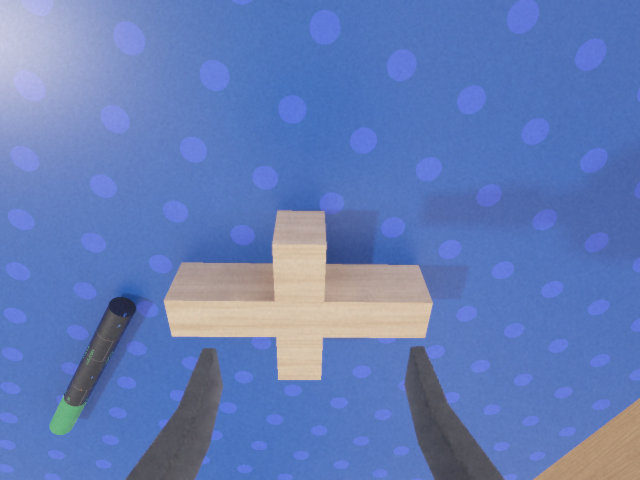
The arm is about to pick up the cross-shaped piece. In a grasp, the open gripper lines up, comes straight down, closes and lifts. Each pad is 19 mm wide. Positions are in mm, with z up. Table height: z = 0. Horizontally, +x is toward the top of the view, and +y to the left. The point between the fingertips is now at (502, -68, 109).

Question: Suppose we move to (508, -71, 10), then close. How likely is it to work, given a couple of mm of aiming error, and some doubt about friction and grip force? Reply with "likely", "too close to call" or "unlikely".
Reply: too close to call
